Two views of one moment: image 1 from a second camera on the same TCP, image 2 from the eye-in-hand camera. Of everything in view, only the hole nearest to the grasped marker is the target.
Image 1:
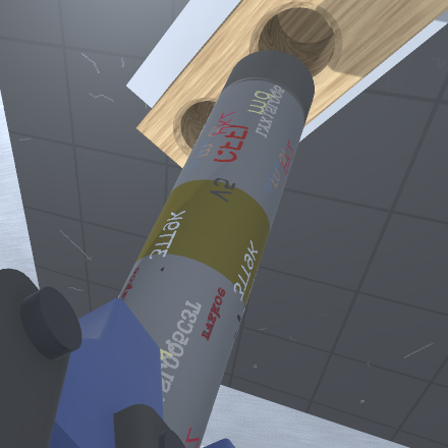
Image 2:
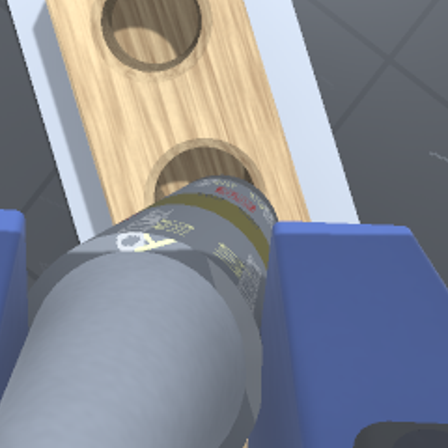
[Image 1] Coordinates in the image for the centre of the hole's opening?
(294, 49)
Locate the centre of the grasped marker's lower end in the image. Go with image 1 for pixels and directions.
(271, 86)
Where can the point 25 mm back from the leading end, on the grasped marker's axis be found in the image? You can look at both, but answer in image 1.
(239, 164)
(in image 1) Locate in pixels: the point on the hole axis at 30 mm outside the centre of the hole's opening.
(270, 102)
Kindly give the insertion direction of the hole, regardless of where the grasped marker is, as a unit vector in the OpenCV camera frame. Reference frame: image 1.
[0.38, -0.63, 0.68]
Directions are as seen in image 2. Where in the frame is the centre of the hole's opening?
(205, 199)
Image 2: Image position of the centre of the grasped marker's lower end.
(221, 234)
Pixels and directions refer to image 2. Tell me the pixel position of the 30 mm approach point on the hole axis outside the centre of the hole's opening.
(211, 240)
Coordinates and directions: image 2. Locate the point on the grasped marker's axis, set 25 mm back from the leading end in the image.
(206, 257)
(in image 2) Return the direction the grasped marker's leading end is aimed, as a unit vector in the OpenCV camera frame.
[0.14, 0.13, 0.98]
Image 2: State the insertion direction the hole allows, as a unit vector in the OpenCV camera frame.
[0.02, 0.01, 1.00]
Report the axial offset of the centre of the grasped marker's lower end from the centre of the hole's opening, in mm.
25.8 mm
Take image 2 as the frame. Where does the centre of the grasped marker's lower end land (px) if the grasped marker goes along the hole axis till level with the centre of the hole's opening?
(214, 199)
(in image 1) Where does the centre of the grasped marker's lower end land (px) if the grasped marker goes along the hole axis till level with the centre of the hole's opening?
(291, 43)
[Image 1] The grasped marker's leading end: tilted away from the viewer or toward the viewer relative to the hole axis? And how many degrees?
toward, 10°
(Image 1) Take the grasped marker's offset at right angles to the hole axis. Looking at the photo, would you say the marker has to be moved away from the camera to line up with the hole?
Yes
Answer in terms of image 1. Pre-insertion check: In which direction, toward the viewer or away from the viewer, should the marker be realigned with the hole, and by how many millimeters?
Away from the viewer, 1.1 mm
